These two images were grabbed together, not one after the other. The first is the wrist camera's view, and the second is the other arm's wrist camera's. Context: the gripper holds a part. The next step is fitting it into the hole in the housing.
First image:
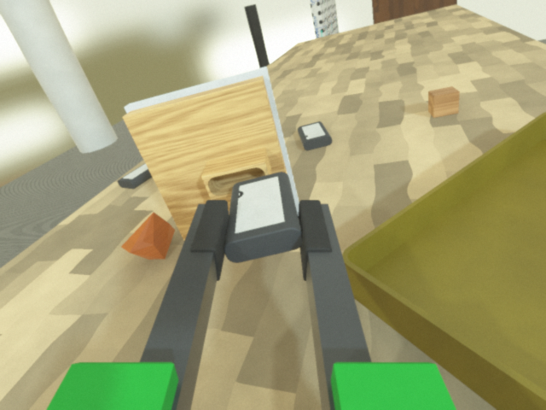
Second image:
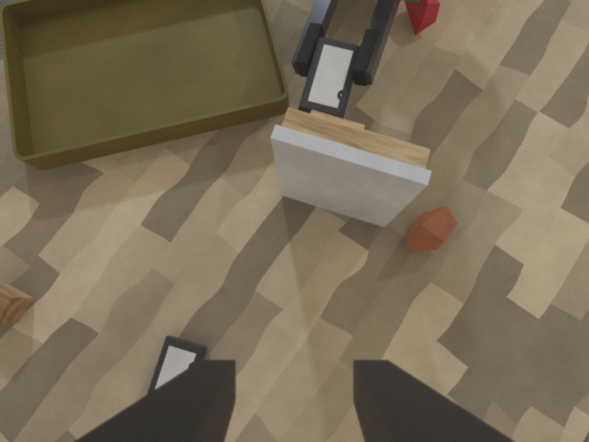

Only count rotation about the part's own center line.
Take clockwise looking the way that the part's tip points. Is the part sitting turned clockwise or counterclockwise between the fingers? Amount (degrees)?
Counterclockwise, 14 degrees
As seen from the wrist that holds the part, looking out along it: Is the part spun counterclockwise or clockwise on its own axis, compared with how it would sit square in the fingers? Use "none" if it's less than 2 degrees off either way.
Counterclockwise
